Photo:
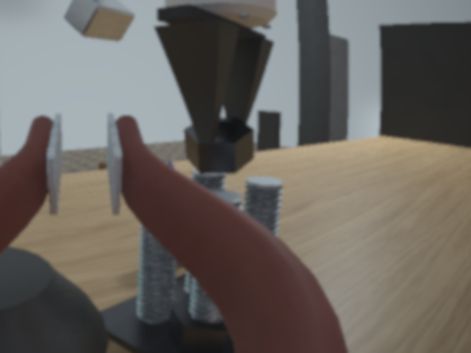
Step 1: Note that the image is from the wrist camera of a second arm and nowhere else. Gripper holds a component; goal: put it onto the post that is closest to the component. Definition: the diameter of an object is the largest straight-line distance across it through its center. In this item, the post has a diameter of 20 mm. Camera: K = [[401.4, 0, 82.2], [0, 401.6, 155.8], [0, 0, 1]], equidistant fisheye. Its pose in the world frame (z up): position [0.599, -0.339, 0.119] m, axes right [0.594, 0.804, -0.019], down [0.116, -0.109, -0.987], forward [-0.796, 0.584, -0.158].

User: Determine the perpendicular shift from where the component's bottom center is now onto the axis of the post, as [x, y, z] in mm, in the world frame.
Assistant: [-6.2, -0.7, 0.0]

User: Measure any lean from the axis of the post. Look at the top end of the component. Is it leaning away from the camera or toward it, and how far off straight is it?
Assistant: Toward the camera, 18.8 degrees

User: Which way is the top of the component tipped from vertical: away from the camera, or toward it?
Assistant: toward

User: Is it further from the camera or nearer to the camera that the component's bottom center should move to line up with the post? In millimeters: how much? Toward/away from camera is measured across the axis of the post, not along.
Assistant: Can't tell exactly from this view: somewhere between 13.0 mm nearer and 6.0 mm further. A closer look or another angle would help.

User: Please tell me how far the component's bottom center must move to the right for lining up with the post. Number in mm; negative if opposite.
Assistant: -5.5

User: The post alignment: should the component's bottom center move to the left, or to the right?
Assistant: left

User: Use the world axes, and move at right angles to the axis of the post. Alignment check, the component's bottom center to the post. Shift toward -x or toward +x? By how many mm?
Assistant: -x, 6.2 mm

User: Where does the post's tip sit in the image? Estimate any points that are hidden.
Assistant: (209,170)

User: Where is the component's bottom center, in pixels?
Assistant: (219,158)

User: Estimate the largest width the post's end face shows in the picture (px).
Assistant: 33 px

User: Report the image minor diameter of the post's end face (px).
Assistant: 6 px

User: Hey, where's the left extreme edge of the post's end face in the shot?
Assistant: (192,170)

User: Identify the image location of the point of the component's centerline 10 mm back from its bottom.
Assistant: (219,141)

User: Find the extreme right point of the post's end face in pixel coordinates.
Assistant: (225,171)

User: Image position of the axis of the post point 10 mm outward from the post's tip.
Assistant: (209,152)

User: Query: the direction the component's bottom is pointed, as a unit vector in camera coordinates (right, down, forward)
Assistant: [0.18, 0.88, 0.43]

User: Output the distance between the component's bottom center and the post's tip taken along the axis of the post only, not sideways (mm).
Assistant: 7.3 mm

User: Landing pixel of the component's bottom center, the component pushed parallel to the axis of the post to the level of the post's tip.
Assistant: (219,172)
